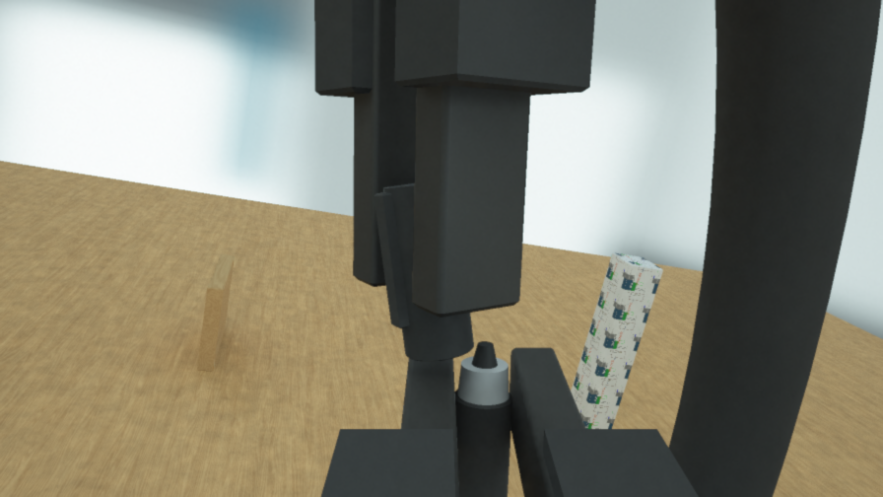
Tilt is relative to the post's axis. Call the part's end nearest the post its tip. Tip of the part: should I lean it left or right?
Left.
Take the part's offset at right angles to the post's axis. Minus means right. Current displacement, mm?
11.7 mm
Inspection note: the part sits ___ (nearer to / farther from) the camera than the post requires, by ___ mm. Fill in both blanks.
Nearer to, 10.3 mm
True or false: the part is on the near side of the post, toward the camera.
True
